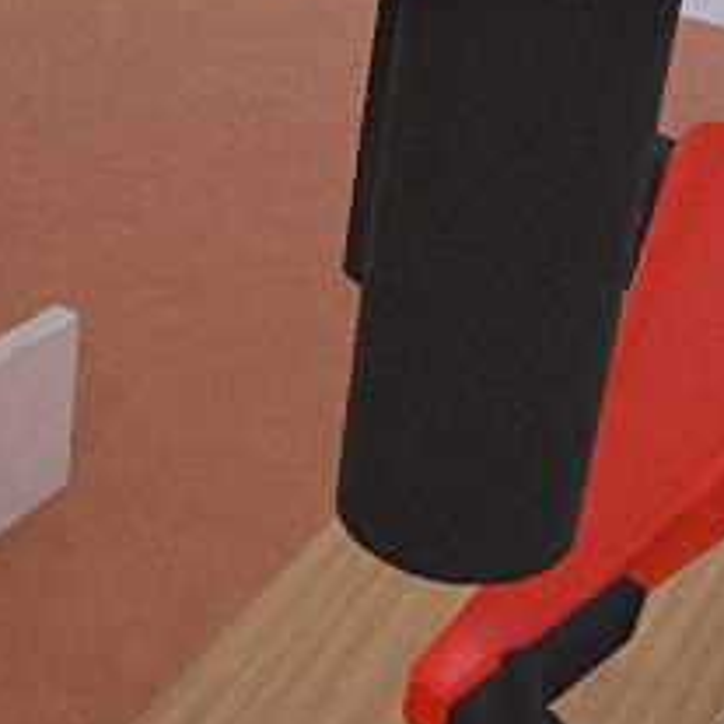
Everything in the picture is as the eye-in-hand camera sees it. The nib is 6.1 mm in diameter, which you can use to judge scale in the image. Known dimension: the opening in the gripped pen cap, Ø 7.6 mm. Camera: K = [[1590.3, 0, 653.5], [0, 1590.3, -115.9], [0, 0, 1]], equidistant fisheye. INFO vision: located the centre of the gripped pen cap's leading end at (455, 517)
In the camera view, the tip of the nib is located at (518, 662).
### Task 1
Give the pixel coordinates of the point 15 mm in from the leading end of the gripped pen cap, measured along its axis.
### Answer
(501, 235)
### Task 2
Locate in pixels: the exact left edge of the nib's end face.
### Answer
(499, 662)
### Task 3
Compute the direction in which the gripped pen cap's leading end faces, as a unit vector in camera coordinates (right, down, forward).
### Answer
[-0.18, 0.97, 0.18]
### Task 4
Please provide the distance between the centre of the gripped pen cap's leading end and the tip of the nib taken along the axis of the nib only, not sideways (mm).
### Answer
9.0
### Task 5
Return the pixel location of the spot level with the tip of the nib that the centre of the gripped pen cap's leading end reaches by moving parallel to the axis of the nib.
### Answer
(460, 620)
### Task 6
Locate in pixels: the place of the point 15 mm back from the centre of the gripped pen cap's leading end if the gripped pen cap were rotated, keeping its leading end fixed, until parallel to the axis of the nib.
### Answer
(447, 295)
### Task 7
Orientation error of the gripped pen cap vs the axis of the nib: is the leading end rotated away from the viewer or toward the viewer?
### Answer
toward
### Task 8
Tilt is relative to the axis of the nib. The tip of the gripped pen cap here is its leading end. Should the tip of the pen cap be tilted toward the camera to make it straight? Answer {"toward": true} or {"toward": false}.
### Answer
{"toward": false}
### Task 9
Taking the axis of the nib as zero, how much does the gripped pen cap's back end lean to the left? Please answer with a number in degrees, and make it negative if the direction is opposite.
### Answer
-9
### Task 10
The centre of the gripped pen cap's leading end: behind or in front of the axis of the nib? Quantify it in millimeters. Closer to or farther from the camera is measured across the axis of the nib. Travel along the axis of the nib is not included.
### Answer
2.6 mm behind
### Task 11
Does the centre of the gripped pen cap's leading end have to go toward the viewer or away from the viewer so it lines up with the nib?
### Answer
toward
